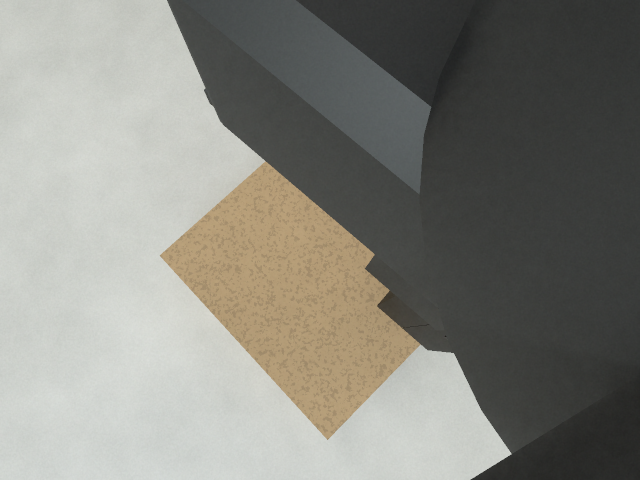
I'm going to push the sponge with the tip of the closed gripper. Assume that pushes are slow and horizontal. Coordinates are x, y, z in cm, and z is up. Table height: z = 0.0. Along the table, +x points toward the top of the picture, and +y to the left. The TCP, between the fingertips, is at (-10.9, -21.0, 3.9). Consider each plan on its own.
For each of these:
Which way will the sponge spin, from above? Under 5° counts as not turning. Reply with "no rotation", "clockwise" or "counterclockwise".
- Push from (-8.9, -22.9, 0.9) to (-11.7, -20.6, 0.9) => clockwise
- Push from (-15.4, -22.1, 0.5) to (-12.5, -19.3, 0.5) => no rotation
